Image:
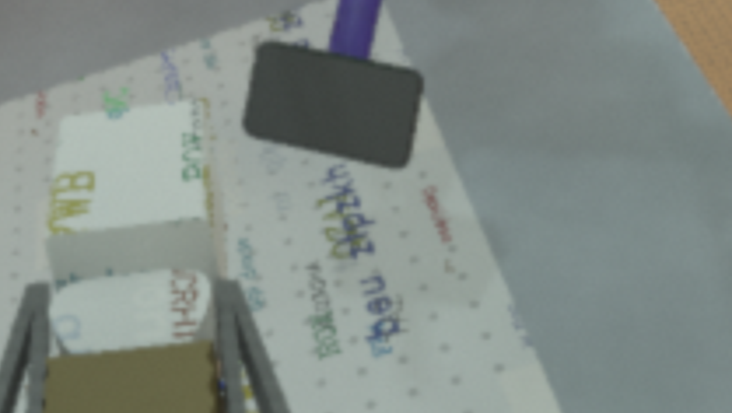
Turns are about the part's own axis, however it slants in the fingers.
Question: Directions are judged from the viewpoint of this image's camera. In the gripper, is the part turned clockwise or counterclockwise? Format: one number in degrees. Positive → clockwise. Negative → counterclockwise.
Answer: -8.9
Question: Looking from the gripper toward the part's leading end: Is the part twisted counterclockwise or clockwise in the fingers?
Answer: Counterclockwise
